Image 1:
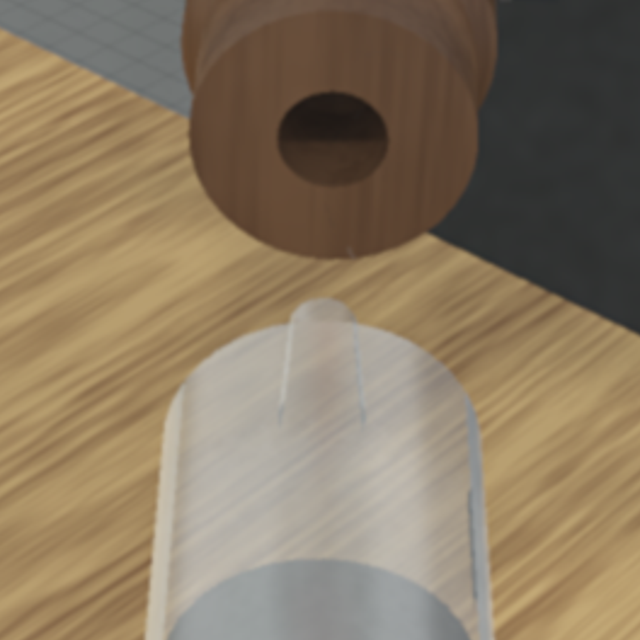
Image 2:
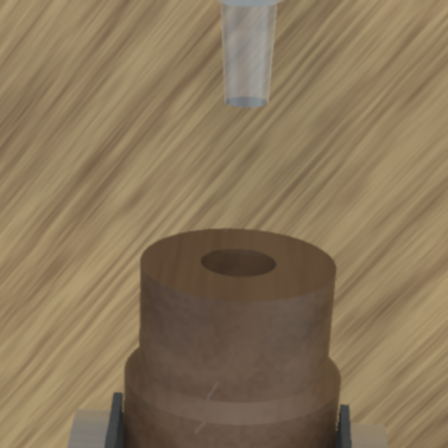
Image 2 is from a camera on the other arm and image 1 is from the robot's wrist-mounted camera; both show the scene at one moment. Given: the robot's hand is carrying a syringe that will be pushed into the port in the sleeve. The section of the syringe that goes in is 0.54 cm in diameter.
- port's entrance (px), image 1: [332, 140]
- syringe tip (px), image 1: [323, 325]
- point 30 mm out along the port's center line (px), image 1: [316, 408]
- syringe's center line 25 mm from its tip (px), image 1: [319, 583]
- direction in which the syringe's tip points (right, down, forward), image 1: [0.04, -0.65, 0.76]
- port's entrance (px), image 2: [238, 262]
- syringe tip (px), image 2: [246, 101]
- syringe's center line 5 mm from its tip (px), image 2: [247, 51]
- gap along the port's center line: 15.4 mm
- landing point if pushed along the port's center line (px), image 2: [238, 246]
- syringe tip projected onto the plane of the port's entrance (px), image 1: [330, 195]

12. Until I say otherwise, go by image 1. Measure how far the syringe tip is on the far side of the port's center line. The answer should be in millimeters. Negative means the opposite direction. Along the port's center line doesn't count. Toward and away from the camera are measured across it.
4.5

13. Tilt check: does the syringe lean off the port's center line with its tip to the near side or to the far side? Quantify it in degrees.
0°

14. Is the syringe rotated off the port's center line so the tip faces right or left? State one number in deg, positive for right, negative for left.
-2

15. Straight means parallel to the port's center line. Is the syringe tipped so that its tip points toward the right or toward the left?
Its tip points toward the left.
